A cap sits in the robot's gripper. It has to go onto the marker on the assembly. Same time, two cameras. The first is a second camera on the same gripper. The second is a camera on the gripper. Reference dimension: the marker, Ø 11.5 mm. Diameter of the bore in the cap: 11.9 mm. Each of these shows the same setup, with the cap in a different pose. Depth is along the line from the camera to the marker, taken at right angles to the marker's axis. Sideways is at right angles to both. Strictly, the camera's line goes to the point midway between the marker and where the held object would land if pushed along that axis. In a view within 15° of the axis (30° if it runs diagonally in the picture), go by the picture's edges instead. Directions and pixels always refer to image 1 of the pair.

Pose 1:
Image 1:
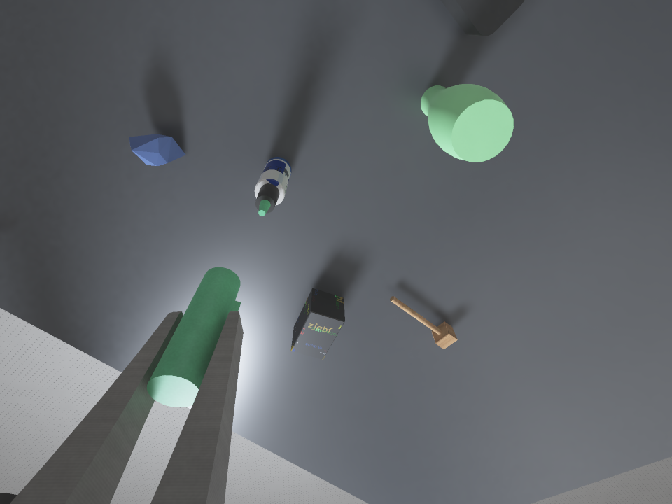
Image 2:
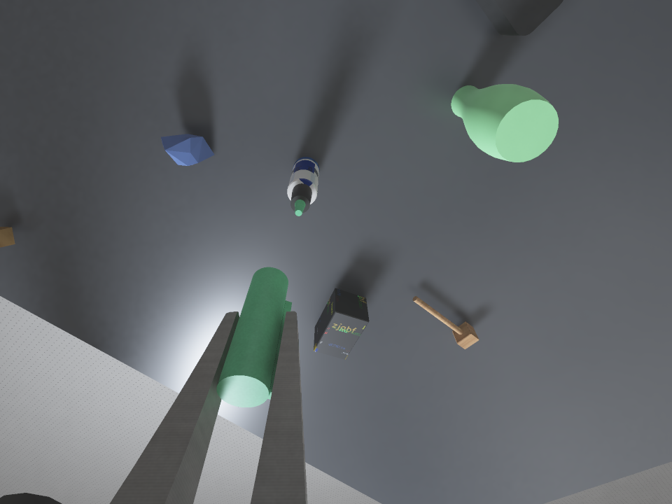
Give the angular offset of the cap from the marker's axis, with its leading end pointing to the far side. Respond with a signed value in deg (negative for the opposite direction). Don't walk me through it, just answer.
-1
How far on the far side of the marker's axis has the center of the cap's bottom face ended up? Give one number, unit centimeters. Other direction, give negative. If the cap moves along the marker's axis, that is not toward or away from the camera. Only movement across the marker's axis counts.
0.70
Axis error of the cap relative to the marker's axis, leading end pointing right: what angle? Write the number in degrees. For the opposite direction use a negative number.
0
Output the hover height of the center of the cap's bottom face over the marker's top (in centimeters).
5.16 cm

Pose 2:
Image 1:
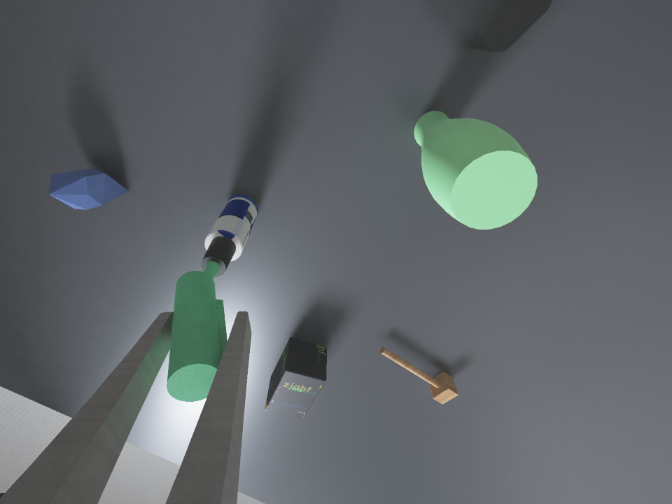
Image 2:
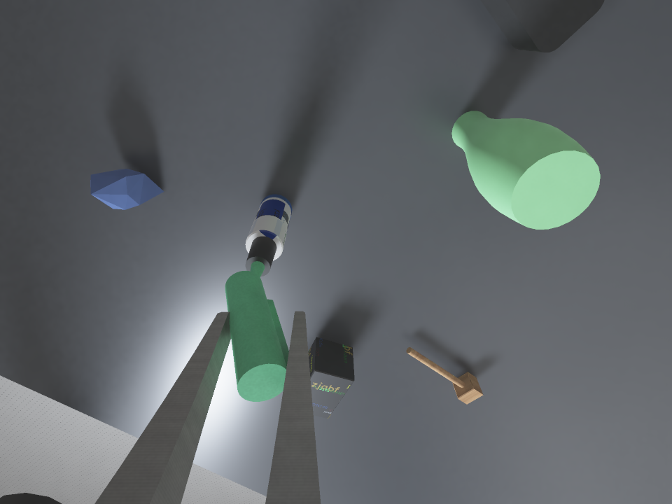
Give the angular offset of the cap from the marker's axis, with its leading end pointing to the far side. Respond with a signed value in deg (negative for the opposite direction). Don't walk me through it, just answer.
13
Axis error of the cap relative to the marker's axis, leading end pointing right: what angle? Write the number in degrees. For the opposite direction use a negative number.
-14
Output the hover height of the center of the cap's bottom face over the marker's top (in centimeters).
0.24 cm

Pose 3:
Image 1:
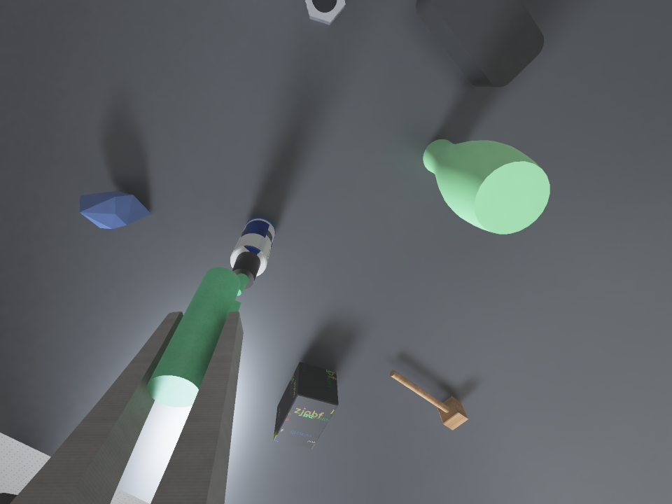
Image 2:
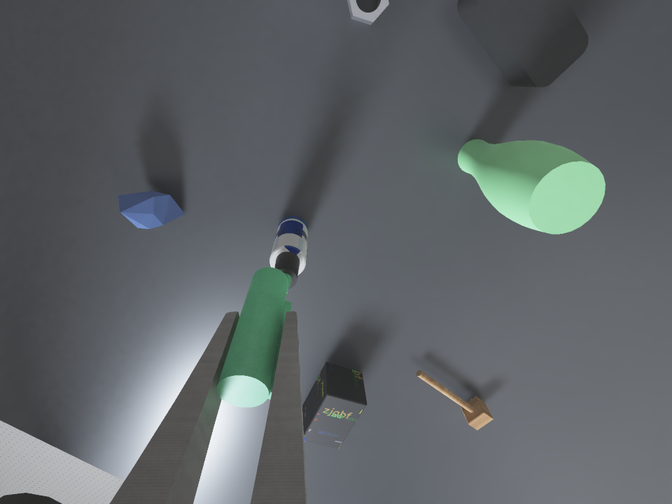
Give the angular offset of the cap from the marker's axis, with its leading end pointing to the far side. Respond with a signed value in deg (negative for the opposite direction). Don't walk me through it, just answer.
-7
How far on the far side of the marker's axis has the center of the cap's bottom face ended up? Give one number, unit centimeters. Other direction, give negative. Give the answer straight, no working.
-0.44
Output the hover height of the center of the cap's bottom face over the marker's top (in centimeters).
0.29 cm

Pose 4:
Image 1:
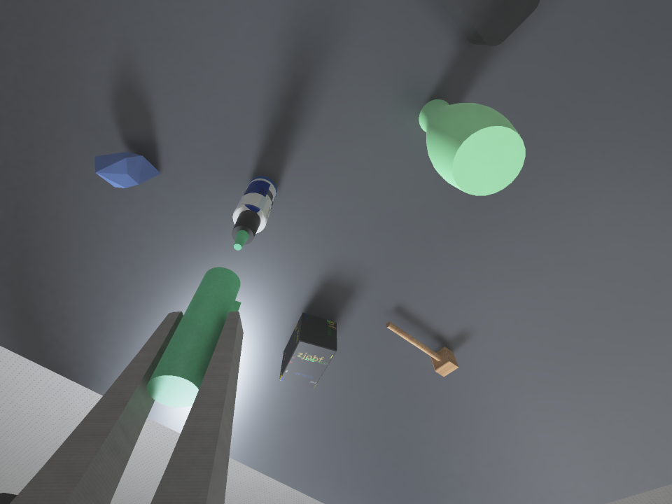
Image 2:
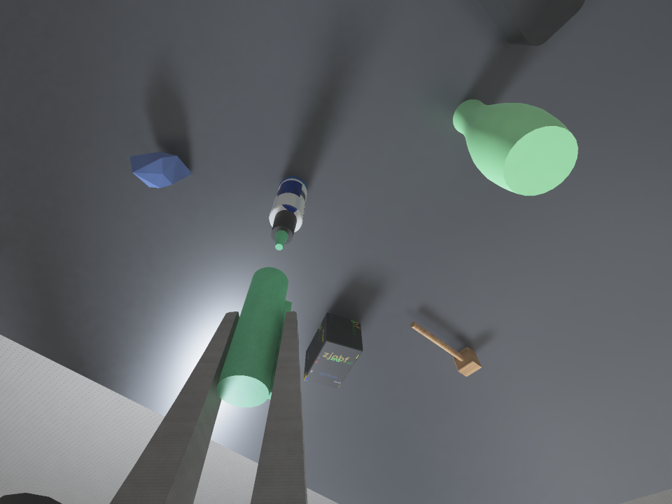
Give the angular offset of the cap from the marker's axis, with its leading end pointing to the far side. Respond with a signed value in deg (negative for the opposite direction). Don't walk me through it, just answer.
0
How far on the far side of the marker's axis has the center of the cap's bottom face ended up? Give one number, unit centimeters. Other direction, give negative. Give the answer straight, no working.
0.00
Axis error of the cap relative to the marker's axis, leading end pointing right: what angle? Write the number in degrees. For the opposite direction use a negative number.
0
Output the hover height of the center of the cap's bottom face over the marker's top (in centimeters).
2.52 cm

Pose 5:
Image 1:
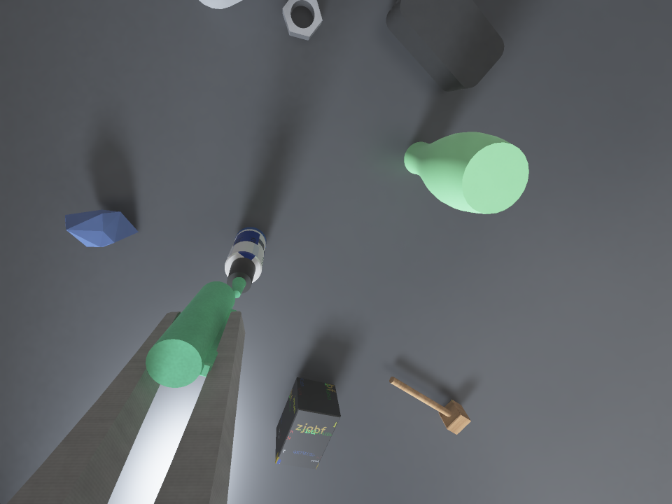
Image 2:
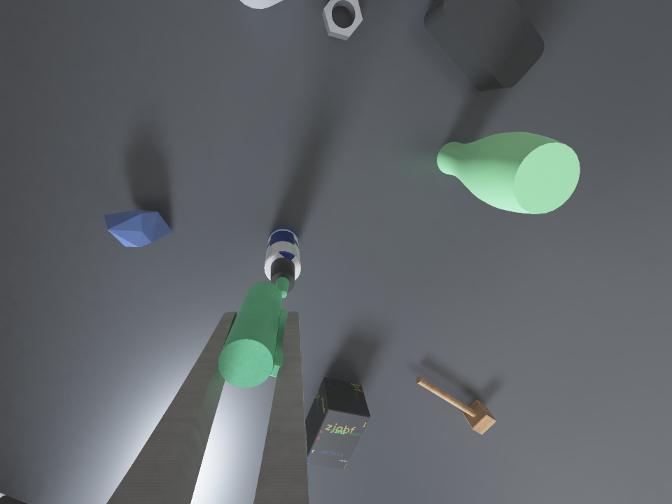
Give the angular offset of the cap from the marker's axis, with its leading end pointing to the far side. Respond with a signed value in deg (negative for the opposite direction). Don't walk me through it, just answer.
6
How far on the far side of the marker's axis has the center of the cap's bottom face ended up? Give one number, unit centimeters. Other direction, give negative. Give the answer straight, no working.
0.31
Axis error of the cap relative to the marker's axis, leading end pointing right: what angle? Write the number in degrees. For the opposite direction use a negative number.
5
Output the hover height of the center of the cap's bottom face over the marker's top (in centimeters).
0.11 cm

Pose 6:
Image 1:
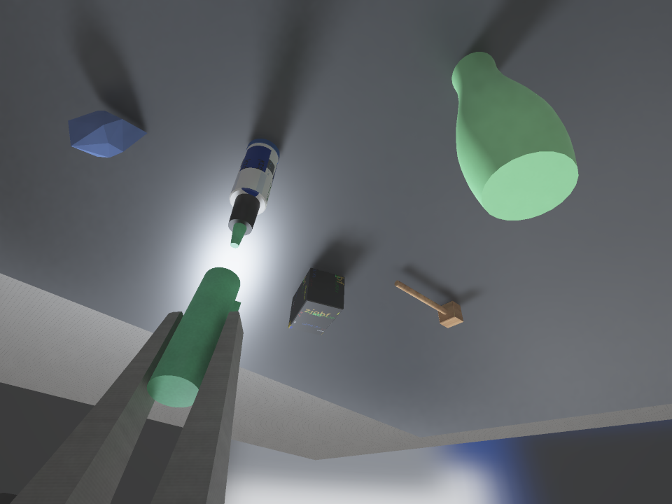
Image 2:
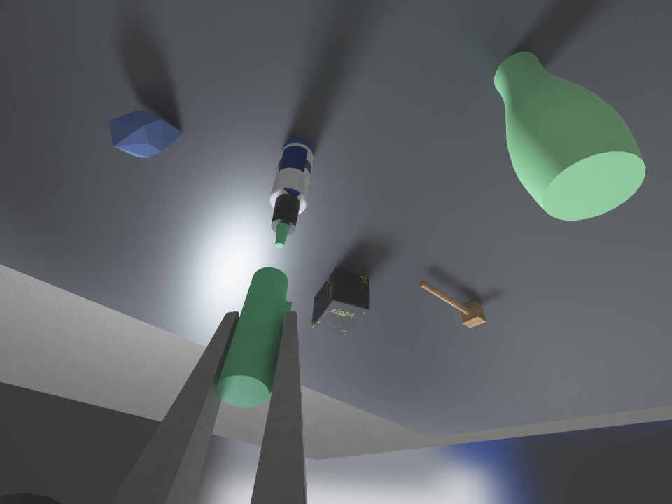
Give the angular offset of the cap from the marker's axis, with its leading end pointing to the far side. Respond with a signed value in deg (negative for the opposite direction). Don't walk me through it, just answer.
17
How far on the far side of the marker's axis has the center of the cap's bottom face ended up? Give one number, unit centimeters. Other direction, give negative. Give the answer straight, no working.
0.25
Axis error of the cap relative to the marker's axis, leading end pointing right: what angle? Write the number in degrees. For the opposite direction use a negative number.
4
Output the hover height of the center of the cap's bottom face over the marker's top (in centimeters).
1.66 cm
